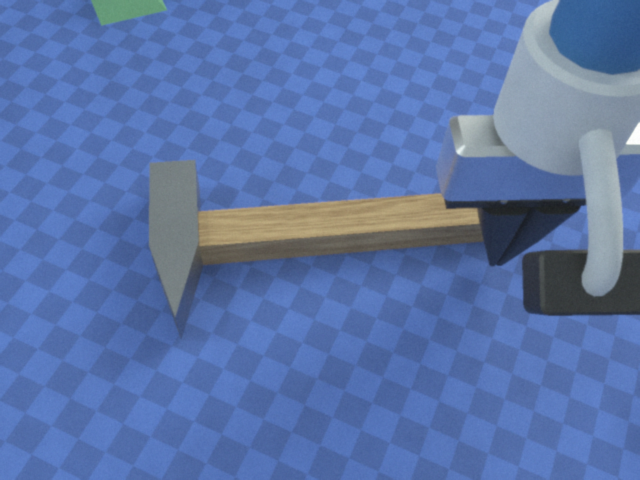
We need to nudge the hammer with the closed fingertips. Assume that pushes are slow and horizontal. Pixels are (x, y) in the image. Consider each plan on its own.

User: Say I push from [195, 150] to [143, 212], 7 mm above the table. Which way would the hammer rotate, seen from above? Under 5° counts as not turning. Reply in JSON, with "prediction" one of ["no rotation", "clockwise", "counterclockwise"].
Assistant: {"prediction": "counterclockwise"}

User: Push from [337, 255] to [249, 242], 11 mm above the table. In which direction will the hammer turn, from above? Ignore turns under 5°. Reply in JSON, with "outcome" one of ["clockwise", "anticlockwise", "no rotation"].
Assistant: {"outcome": "anticlockwise"}

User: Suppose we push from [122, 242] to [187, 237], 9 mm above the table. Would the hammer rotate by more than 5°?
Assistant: No

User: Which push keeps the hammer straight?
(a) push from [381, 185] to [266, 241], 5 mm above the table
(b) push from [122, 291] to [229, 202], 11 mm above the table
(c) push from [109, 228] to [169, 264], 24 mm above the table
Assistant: (b)

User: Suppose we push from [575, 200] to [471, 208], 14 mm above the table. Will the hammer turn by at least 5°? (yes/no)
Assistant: no

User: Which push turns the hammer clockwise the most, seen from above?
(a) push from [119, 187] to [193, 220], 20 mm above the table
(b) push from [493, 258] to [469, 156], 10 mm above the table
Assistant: (a)

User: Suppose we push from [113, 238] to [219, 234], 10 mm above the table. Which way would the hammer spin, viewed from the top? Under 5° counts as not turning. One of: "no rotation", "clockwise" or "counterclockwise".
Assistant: no rotation

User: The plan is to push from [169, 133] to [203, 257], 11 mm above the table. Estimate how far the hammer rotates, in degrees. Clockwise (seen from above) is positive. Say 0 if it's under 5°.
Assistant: 0
